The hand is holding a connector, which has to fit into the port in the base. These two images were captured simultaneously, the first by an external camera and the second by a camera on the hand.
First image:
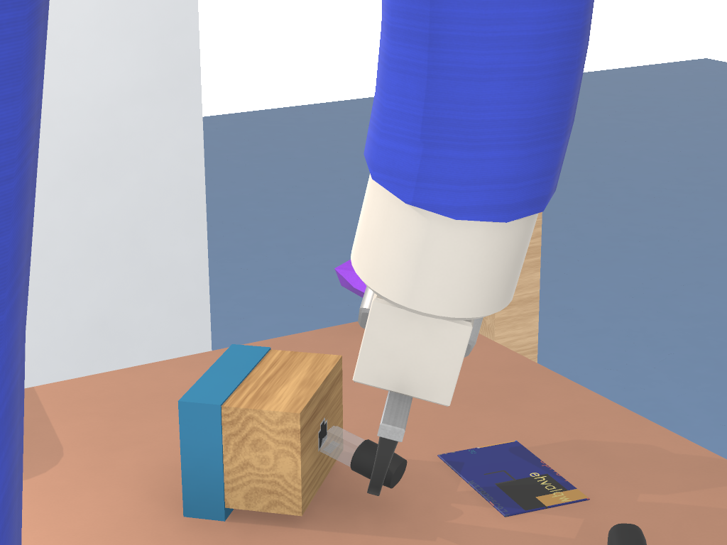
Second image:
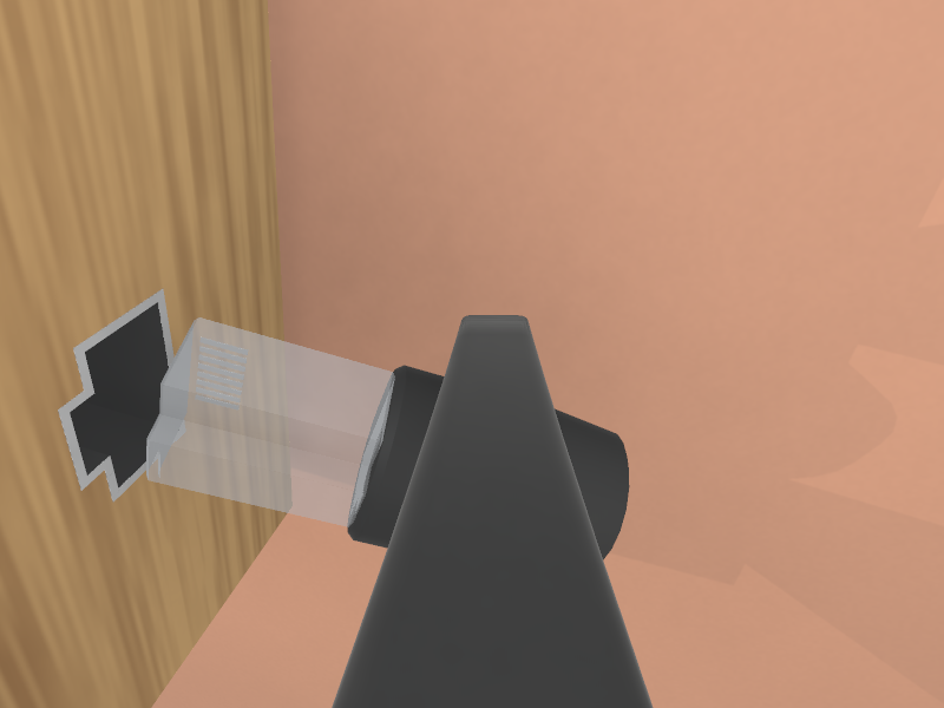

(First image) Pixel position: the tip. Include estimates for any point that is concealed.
(328, 438)

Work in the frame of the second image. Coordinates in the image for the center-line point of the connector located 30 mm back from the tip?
(547, 495)

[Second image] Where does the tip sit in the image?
(175, 399)

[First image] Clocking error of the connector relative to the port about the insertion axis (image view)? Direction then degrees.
CCW 10 deg

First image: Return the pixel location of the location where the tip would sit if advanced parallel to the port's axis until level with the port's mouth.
(322, 437)

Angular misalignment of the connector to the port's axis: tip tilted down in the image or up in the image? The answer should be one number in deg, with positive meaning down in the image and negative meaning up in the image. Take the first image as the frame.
-20

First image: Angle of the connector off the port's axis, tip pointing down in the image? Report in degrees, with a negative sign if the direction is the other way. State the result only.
-20

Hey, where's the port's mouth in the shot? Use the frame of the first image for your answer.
(322, 435)

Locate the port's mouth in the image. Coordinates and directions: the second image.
(137, 395)

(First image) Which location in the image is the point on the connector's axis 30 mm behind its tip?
(390, 470)

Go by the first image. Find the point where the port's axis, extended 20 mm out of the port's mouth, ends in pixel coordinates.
(369, 439)

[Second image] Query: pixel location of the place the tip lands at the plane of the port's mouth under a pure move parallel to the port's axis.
(147, 391)

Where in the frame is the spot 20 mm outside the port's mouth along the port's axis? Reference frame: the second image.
(393, 469)

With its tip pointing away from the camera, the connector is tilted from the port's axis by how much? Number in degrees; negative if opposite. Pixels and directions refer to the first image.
6

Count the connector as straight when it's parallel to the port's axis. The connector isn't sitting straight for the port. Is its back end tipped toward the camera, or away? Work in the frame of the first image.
Toward

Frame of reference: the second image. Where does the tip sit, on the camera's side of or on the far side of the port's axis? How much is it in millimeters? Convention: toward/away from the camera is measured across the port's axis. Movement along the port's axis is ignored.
Far side, 0.9 mm

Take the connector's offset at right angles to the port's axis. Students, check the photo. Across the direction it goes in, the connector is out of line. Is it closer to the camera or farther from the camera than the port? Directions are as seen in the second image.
Farther
